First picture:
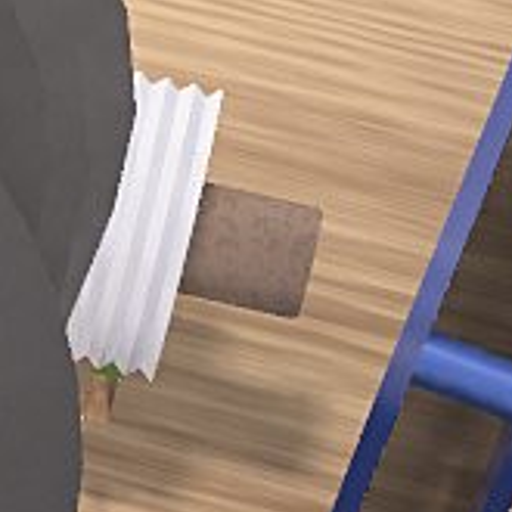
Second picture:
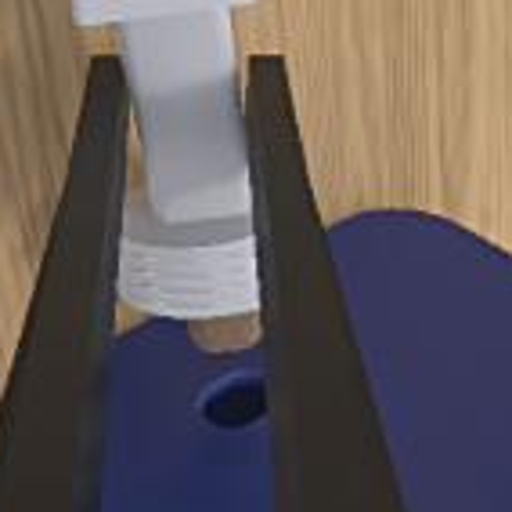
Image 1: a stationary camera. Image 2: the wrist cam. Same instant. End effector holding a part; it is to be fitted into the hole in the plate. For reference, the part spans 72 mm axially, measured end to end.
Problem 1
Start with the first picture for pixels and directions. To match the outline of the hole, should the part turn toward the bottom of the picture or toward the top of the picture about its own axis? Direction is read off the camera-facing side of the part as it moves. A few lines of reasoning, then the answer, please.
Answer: Across its tip, its midline runs from [296, 316] to [322, 212]
Matched to the hole, that would run from [300, 310] to [318, 218]
So it's rolled about 38° toward the bottom of the picture
Answer: Up
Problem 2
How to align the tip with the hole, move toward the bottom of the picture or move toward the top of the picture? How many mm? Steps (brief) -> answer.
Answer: Tip at [309, 264], hole at [420, 293]
Gap along the axis ≈ 10.6 mm
Pushed straight in, it lands at [416, 304]
Its miss has a component of 12.4 px toward the bottom of the picture
Scale that way ≈ 10.56 px/mm
Offset = 12.4 / 10.56 = 1.2 mm
Answer: 1.2 mm up
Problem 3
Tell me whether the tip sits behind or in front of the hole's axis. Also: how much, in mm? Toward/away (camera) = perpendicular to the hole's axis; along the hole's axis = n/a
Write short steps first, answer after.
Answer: The first picture: tip at [309, 264], hole at [420, 293]
The second picture: tip at [227, 331], hole at [238, 398]
Let g be the gap along the axis, d the offset away from the first picture's camera, and s the offset downward in the first picture
s ≈ 1.2 mm
In the first picture it looks 10.6 mm out along the axis: 1.0 g - 0.01 d = 10.6
In the second picture it looks 9.2 mm out along the axis: 0.73 g + 0.67 d - 0.12 s = 9.2
Solving: g = 10.6 mm, d = 2.4 mm
Answer: 2.4 mm behind
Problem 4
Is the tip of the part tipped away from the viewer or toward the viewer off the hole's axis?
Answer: Away
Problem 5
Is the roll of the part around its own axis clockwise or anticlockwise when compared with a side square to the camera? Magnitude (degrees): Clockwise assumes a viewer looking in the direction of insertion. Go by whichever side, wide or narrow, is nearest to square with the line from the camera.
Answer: 8° clockwise
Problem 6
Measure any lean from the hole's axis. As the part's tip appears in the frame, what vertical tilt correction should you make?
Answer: Tip tilted down
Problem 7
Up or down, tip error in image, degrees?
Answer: Up 8°
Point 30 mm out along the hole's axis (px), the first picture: [121, 180]
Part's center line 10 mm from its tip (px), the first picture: [205, 240]
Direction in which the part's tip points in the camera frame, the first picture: [0.96, 0.23, -0.15]
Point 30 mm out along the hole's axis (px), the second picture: [238, 228]
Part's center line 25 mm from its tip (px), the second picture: [203, 198]
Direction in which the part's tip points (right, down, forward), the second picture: [0.15, 0.86, 0.49]
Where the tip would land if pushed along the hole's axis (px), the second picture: [228, 388]
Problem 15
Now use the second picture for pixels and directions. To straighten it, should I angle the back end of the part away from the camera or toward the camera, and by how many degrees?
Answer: Away from the camera, 7 degrees
